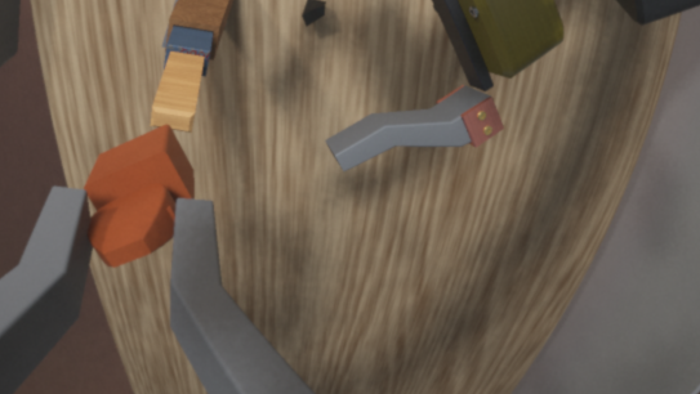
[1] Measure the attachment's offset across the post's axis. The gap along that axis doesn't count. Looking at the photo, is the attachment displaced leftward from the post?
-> Yes

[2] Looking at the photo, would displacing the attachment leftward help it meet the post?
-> No

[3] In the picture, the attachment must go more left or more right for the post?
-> More right

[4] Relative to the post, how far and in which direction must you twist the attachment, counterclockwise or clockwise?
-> Twist it 34° clockwise.

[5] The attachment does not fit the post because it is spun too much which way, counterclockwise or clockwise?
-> counterclockwise

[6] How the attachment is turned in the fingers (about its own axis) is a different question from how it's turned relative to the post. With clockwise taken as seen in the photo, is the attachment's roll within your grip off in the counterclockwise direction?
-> Yes

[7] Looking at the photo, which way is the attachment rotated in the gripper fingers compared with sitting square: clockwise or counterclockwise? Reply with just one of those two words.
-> counterclockwise

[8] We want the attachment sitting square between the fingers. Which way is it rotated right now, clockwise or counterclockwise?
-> Right now it's rotated counterclockwise, by 30°.

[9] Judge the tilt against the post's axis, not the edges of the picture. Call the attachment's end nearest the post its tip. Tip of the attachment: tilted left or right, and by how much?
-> Left by 2°

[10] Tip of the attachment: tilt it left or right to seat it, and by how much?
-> Right by 2°

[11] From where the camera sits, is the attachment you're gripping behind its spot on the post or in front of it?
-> Behind

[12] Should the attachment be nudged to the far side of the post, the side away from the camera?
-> No

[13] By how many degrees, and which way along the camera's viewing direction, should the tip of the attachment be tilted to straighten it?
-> 14° toward the camera
